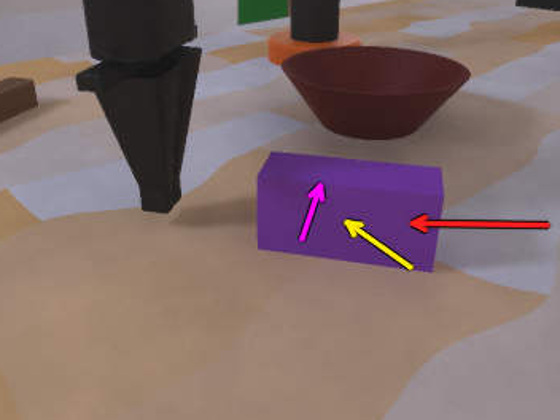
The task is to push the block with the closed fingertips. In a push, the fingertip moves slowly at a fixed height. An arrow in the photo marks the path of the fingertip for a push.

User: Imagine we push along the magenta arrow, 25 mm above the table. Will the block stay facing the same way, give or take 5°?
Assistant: No.
